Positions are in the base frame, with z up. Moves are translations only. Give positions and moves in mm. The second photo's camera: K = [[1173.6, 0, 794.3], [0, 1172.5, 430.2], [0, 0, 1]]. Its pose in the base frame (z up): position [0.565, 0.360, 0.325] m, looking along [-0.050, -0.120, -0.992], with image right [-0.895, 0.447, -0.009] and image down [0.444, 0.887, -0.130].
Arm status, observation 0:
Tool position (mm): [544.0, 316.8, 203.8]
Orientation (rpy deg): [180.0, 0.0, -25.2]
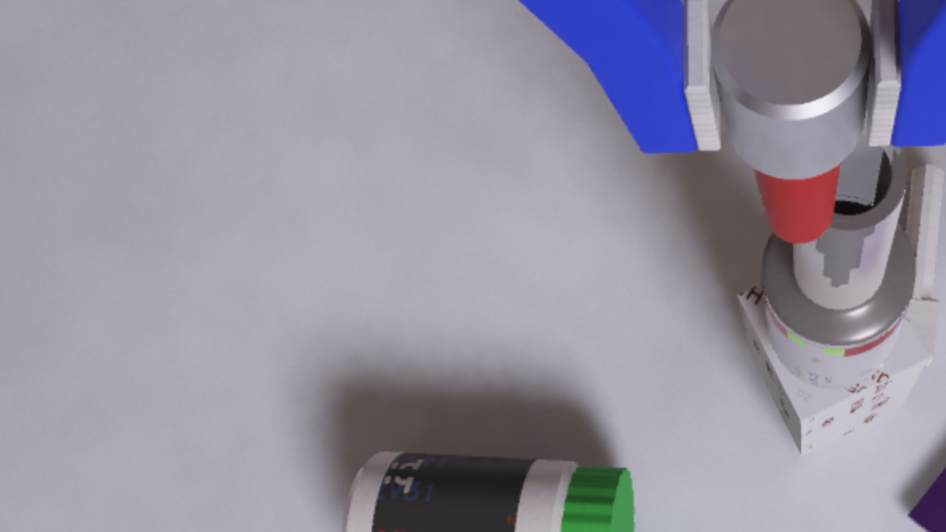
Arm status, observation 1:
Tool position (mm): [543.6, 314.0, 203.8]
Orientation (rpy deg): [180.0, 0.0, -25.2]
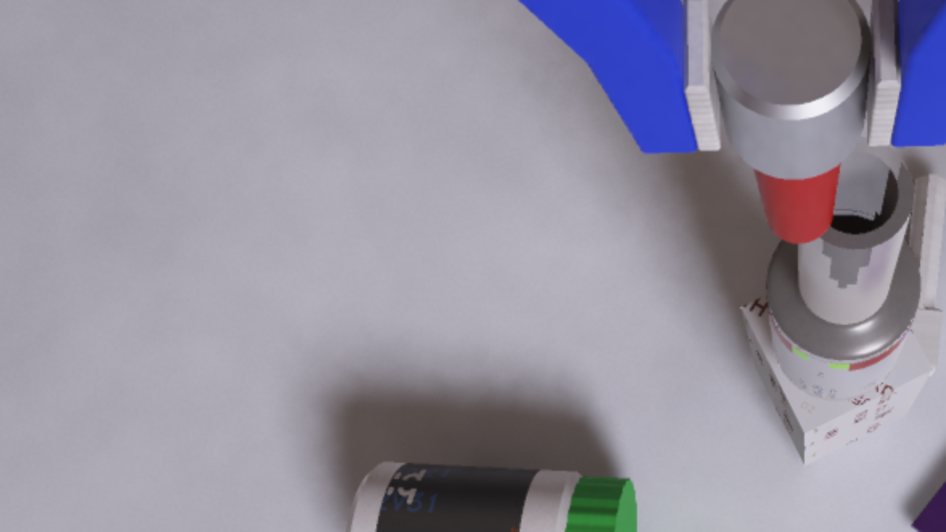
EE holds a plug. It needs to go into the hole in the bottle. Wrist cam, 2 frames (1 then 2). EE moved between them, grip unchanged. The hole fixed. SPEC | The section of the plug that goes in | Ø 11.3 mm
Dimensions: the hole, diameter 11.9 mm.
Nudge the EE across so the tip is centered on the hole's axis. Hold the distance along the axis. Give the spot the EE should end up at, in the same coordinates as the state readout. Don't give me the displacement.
[535.3, 314.6, 203.8]
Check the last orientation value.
[180.0, 0.0, -25.2]
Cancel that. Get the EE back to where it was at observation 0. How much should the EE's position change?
[0.4, 2.8, 0.0]
